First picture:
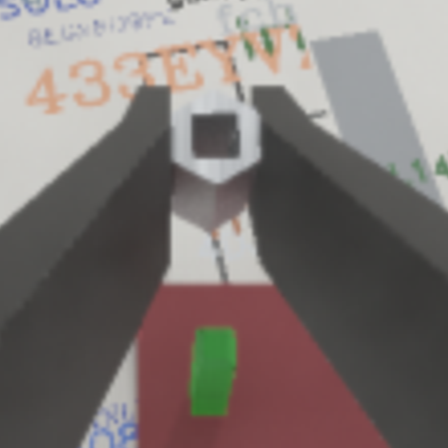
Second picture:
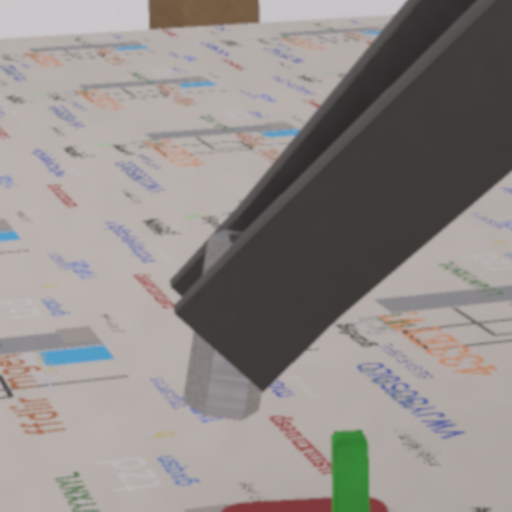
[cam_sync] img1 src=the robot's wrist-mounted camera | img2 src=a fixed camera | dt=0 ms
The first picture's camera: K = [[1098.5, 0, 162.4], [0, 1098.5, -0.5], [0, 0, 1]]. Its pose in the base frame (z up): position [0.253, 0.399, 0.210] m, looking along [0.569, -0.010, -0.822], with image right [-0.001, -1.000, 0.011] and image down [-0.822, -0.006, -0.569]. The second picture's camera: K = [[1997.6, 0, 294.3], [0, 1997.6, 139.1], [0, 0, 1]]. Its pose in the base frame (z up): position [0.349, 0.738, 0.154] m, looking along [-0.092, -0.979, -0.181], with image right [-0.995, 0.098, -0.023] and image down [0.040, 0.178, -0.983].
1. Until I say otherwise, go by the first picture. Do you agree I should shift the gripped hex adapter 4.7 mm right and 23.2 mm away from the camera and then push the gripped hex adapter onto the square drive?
No. That move goes the wrong way. Swing the gripped hex adapter's tail end 10 degrees away from the camera, pivoting on its bottom. Move the gripped hex adapter 4.7 mm right and 23.2 mm towards the camera. Then guide it straight on.
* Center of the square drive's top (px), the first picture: [216, 345]
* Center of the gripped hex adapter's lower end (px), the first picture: [207, 192]
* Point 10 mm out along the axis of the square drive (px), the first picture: [219, 325]
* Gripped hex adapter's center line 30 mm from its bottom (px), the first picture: [215, 139]
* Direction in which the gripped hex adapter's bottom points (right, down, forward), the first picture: [0.00, 0.41, 0.91]
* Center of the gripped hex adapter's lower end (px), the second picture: [220, 407]
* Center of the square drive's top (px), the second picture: [349, 433]
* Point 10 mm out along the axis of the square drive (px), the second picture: [348, 381]
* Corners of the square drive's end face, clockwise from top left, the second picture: [333, 430], [361, 428], [365, 437], [337, 439]
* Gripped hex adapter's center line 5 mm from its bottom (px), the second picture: [224, 381]
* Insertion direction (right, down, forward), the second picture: [0.02, 0.98, 0.18]
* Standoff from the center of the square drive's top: 6.7 mm
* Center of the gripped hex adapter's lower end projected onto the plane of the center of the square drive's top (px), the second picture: [221, 442]
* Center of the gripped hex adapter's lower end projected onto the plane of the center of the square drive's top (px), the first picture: [205, 208]
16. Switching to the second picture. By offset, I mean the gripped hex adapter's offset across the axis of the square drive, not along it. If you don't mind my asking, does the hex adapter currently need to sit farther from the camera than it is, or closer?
farther
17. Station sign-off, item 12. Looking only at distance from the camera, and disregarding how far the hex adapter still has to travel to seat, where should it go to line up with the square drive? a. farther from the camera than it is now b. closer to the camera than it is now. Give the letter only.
a
